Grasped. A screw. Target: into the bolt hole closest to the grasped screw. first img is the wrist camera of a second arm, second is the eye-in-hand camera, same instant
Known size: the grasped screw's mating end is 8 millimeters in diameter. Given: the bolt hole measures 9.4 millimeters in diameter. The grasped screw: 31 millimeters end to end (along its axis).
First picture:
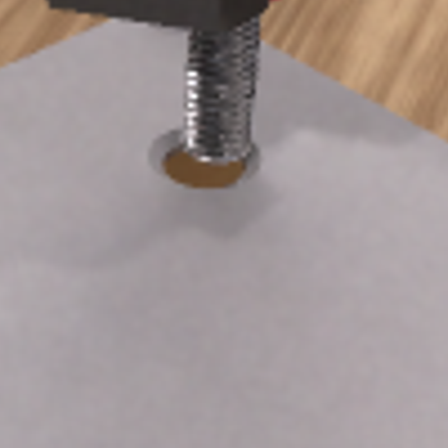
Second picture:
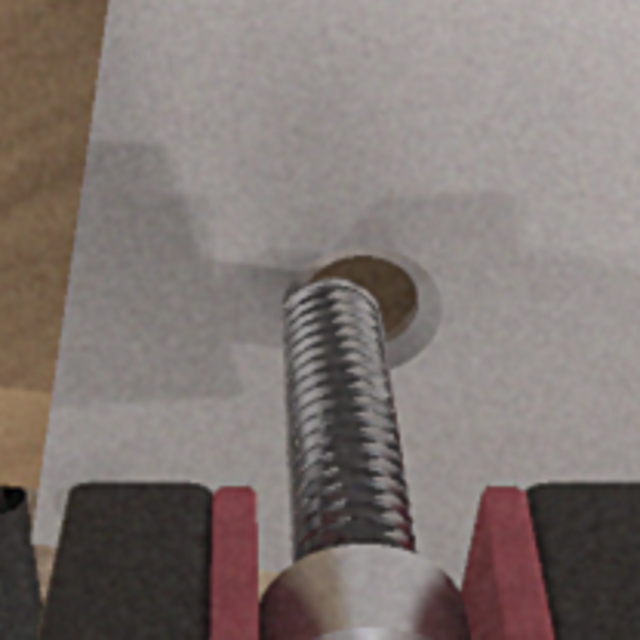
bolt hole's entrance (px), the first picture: [204, 156]
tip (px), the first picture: [216, 145]
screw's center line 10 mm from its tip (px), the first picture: [221, 69]
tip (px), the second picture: [330, 316]
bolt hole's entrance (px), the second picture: [361, 312]
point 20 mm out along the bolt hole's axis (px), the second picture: [391, 533]
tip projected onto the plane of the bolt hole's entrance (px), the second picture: [330, 314]
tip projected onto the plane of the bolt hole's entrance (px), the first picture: [216, 147]
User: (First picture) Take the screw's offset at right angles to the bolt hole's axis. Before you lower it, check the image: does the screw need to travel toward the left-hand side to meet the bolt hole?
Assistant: Yes
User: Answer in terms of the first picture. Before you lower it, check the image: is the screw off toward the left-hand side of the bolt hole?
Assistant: No
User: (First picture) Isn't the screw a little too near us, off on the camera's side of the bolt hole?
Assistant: No
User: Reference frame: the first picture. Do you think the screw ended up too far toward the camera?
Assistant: No
